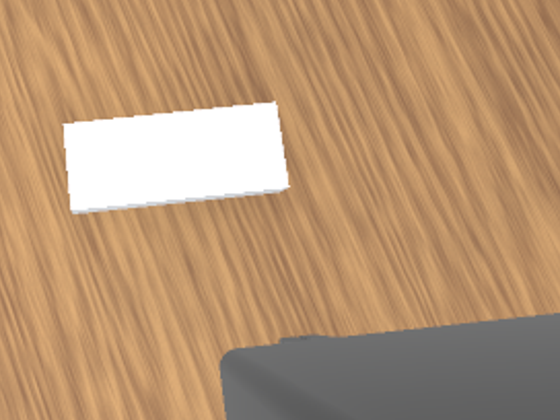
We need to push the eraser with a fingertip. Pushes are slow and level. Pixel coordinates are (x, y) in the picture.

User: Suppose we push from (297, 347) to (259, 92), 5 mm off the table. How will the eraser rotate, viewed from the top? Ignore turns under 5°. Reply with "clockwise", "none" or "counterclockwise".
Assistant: counterclockwise
